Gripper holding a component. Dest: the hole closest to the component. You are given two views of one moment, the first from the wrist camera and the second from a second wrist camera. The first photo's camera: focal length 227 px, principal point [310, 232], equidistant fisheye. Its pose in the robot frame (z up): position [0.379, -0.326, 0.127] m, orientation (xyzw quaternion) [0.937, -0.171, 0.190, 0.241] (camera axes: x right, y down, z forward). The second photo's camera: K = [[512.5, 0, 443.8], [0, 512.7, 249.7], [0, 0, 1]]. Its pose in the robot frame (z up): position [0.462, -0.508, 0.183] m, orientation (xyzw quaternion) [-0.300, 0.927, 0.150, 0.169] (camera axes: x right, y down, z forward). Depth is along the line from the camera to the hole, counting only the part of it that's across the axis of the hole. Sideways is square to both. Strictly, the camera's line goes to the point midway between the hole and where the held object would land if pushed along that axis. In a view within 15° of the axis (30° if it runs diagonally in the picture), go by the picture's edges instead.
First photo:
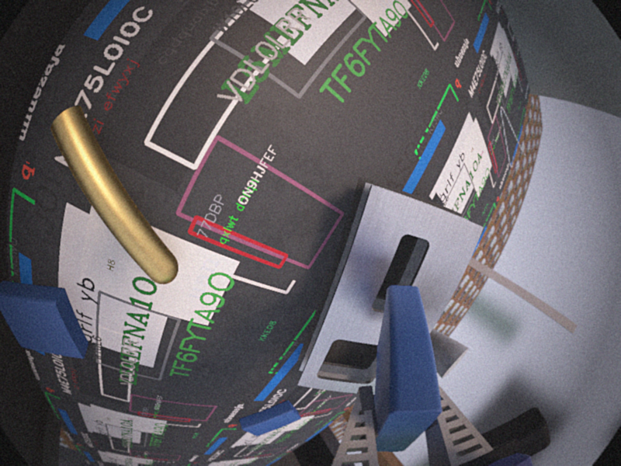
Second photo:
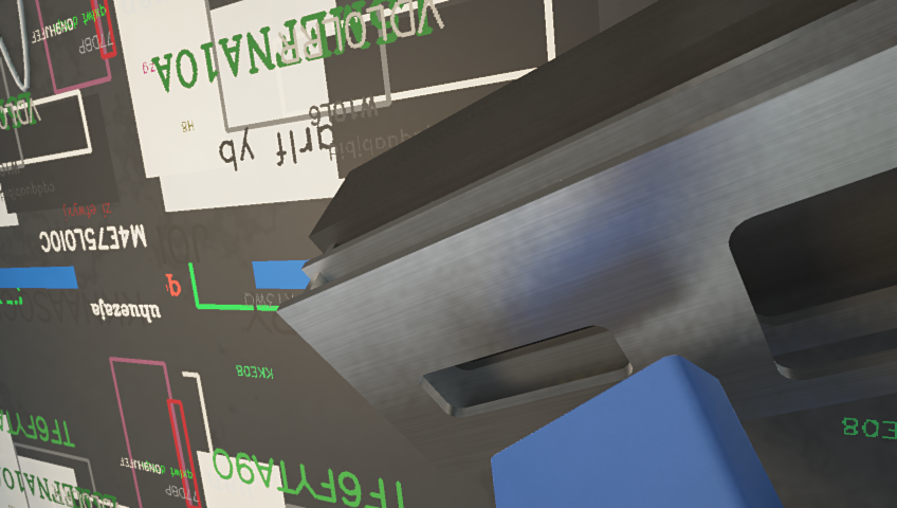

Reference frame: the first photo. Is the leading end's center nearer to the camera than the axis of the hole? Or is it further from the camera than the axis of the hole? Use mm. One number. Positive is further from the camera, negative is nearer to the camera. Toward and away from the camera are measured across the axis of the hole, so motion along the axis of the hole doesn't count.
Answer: 14.4
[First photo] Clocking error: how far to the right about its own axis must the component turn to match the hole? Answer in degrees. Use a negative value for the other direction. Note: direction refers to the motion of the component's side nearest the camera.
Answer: 17.6
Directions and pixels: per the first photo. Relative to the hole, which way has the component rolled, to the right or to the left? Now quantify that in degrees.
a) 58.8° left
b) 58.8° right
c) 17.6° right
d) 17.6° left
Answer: d
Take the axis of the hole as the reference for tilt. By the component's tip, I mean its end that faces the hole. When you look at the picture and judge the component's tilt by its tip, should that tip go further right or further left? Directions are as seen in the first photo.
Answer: The tip should go further left.
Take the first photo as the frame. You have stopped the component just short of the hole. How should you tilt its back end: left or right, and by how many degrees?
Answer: Right, 12.4°
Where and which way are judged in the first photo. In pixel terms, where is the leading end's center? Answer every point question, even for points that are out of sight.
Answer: [396, 321]
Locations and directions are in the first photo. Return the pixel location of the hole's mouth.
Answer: [400, 277]
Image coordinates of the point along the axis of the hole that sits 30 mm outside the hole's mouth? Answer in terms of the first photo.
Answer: [416, 303]
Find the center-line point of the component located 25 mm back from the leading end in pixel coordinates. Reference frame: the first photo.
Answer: [398, 351]
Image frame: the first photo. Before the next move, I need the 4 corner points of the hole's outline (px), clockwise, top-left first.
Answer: [402, 232], [431, 241], [397, 315], [369, 310]
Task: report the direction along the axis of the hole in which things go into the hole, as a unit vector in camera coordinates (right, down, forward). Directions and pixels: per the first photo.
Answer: [0.04, -0.30, 0.95]
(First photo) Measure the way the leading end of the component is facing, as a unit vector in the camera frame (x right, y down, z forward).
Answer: [0.24, -0.36, 0.90]
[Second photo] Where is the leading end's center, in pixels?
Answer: [594, 422]
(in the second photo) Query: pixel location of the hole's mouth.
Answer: [519, 376]
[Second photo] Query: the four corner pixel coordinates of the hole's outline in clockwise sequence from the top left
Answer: [413, 377], [604, 321], [637, 376], [452, 420]
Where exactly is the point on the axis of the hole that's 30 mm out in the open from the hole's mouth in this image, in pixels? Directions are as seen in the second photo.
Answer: [513, 478]
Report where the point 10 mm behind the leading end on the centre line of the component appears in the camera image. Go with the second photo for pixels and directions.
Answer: [606, 464]
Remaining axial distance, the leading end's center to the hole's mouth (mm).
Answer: 20.0 mm
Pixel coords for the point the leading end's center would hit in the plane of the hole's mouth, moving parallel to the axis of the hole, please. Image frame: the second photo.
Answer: [589, 357]
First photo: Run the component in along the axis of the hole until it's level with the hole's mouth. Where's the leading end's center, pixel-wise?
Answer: [388, 303]
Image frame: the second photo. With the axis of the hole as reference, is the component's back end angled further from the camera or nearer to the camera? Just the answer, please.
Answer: further
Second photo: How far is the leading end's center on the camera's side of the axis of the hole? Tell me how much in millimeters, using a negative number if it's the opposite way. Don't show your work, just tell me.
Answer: 9.3
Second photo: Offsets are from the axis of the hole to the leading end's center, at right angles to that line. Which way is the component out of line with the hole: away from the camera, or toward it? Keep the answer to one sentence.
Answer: It is out of line toward the camera.
